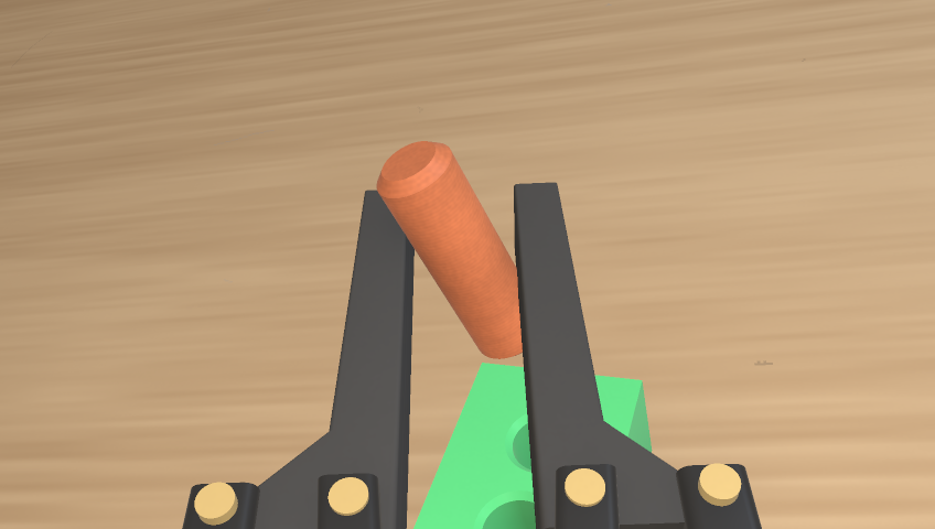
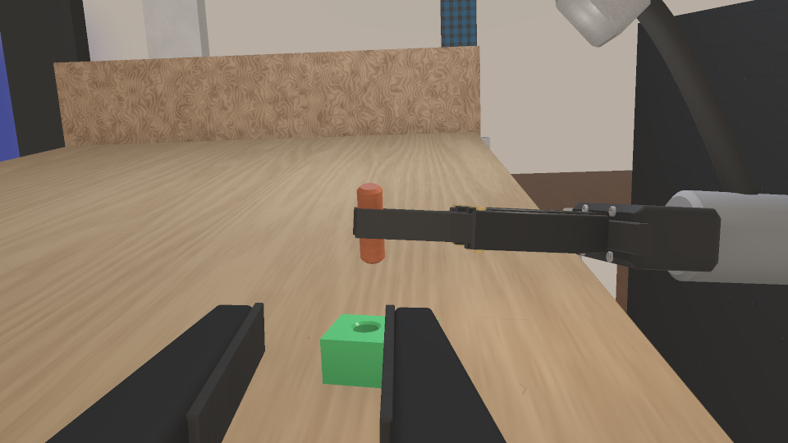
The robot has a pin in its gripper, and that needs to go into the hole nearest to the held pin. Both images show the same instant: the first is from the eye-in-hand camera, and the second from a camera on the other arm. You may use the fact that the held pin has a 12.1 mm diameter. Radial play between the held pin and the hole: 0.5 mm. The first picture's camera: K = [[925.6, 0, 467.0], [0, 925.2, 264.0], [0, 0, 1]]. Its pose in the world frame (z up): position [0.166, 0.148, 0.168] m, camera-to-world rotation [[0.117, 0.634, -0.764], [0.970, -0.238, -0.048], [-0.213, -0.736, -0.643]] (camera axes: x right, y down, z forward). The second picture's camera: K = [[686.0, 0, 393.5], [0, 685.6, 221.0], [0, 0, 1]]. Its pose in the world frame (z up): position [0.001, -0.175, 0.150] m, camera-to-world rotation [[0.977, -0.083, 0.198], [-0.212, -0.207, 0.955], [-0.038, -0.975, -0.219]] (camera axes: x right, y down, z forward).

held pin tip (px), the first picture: (514,337)
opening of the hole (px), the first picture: (544,439)
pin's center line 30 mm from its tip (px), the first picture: (435,206)
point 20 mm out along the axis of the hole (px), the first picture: (526,372)
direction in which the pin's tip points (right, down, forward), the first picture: [0.42, 0.69, 0.59]
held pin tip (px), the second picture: (372,259)
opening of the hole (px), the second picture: (365,326)
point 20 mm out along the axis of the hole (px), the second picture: (363,288)
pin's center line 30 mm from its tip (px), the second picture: (370,203)
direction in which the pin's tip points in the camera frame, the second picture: [0.03, 0.91, 0.42]
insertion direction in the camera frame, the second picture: [0.04, 0.97, 0.22]
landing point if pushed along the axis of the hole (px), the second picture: (375,325)
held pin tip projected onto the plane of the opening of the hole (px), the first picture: (546,461)
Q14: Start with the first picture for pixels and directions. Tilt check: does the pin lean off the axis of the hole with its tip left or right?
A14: right
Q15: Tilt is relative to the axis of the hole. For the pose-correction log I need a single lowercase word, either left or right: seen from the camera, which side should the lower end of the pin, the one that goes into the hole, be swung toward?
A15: left
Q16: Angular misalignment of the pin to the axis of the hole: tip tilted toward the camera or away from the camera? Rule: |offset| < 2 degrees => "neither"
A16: toward
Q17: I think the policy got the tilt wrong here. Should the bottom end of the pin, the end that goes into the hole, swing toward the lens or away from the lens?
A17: away
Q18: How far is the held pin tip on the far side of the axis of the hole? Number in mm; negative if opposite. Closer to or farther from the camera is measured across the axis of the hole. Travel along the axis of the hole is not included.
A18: -5.1
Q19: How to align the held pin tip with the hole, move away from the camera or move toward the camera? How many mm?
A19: away, 5.1 mm
